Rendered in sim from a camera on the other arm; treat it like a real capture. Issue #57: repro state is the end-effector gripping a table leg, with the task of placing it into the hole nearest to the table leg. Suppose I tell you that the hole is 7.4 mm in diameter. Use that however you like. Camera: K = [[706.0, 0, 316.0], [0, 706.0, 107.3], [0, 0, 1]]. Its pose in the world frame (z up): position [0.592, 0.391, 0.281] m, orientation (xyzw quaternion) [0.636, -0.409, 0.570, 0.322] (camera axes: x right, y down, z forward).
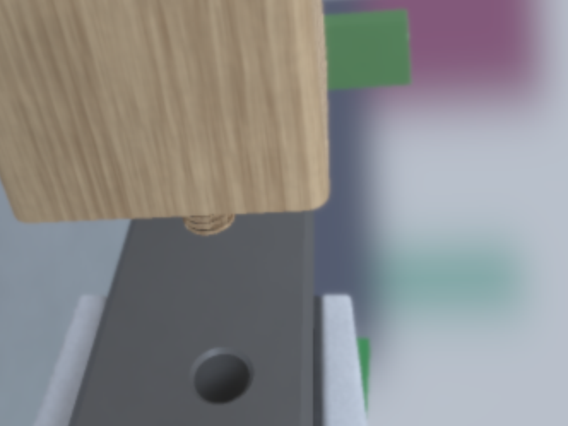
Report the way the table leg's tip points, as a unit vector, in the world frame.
[-0.47, -0.88, -0.07]

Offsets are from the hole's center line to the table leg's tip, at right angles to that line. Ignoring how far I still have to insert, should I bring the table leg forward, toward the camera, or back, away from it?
I should bring it forward.

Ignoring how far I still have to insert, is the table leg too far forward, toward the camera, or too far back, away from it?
It's too far back.

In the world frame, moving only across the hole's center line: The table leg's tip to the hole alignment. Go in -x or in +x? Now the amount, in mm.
1.6 mm -x

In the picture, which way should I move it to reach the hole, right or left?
left

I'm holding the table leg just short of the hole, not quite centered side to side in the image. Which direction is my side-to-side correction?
Leftward.

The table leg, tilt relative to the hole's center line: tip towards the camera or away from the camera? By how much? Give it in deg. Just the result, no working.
1 degree towards

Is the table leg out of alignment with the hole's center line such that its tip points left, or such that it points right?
right

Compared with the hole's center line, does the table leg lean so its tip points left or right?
right

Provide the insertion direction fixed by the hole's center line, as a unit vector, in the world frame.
[-0.46, -0.88, -0.13]
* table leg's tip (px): (209, 217)
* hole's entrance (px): (221, 374)
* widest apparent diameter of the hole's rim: 57 px
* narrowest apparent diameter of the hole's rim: 48 px
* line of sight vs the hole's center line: 35 degrees
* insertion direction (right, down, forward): [0.00, 0.82, 0.58]
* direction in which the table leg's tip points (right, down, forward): [0.06, 0.82, 0.57]
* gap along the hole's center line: 26.8 mm
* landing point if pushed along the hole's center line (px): (227, 362)
